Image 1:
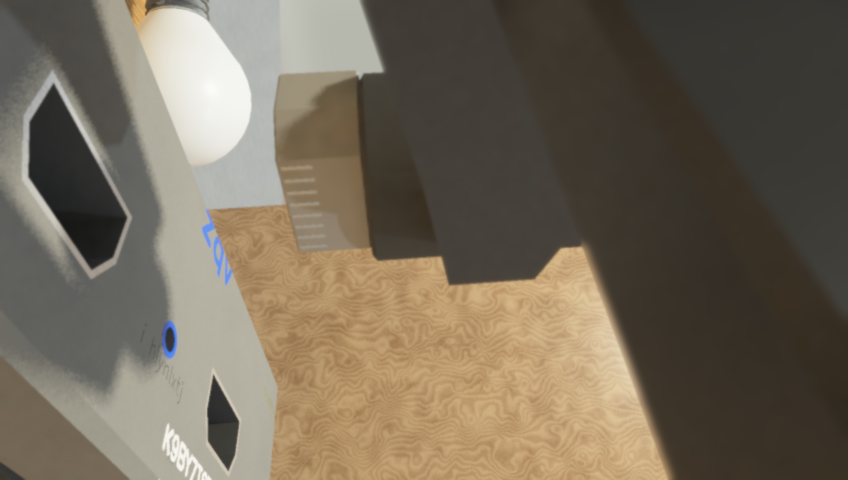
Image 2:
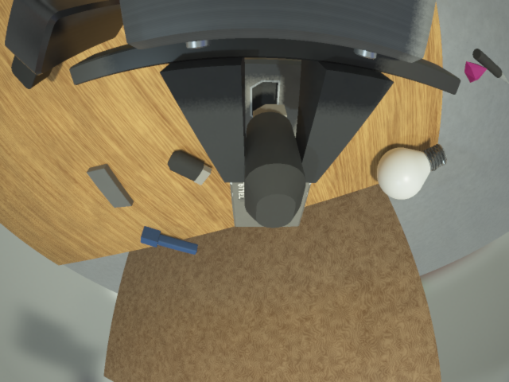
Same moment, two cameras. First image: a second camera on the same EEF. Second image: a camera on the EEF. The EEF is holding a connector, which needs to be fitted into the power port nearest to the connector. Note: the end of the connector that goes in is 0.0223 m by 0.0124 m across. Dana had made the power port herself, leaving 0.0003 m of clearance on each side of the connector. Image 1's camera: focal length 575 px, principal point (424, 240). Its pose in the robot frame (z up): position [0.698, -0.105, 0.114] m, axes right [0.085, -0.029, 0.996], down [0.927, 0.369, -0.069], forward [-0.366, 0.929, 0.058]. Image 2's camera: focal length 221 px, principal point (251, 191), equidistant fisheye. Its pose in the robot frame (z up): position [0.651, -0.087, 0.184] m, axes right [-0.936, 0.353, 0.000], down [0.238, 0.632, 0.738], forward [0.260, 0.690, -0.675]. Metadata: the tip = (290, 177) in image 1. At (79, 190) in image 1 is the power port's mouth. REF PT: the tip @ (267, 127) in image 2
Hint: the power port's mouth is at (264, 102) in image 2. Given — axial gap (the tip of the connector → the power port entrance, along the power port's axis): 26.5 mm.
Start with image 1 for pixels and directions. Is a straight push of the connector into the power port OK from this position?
Yes. It's lined up and straight, so push it straight in.
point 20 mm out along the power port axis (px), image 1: (239, 180)
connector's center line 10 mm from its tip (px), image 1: (368, 172)
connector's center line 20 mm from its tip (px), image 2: (270, 156)
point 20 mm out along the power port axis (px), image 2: (266, 120)
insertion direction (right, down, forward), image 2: [0.00, -0.74, 0.68]
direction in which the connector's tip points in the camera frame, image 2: [0.00, -0.74, 0.68]
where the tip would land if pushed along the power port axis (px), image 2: (264, 102)
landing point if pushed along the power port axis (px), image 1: (79, 190)
